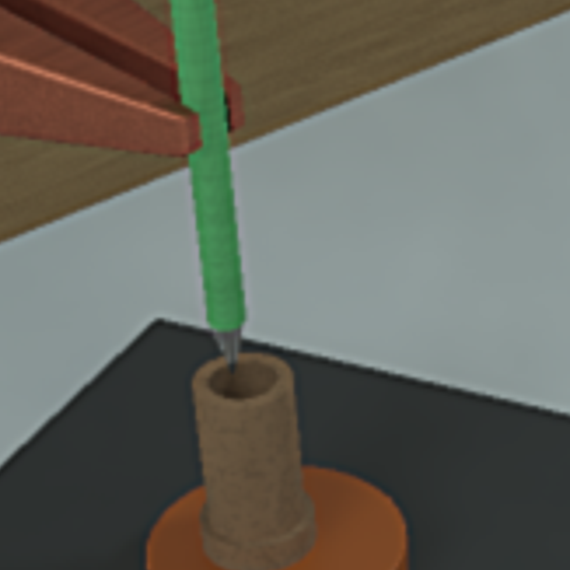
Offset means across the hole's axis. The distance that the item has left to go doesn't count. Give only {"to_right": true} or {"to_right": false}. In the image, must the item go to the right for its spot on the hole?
{"to_right": true}

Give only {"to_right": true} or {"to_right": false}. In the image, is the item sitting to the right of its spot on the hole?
{"to_right": false}
